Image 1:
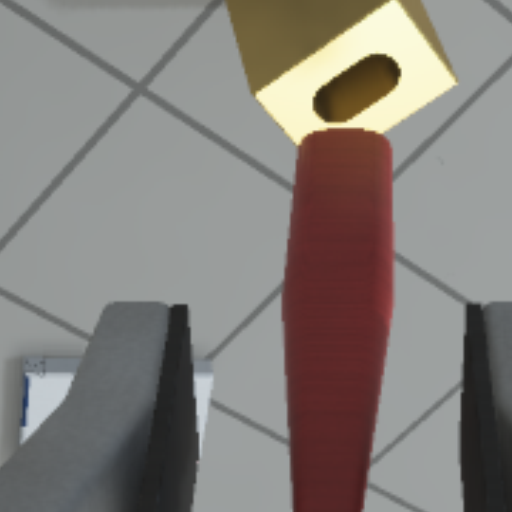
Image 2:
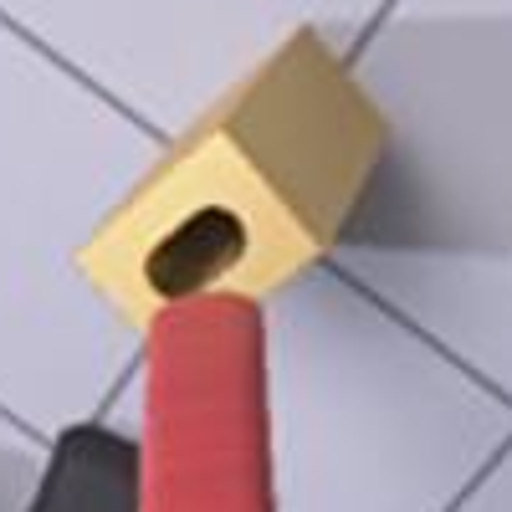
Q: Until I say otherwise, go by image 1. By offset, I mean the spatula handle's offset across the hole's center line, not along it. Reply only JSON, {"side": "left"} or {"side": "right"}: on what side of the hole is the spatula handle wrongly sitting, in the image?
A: {"side": "left"}
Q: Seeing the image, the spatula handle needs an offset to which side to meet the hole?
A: The right
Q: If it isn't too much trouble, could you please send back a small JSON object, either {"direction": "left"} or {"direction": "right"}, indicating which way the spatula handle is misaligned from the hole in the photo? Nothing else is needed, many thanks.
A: {"direction": "left"}
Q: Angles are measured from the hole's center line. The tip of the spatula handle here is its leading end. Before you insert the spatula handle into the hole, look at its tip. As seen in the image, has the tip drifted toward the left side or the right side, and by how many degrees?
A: The right side, 9 degrees
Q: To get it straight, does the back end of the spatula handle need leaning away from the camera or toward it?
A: Away from the camera
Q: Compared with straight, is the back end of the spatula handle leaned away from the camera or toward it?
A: Toward the camera
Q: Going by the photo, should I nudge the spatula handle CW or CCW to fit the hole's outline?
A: Nudge it 33° CCW.
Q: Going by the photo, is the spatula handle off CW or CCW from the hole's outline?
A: It's off 33° CW.
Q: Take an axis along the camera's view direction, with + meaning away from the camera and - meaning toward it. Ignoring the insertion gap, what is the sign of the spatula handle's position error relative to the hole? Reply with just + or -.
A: -
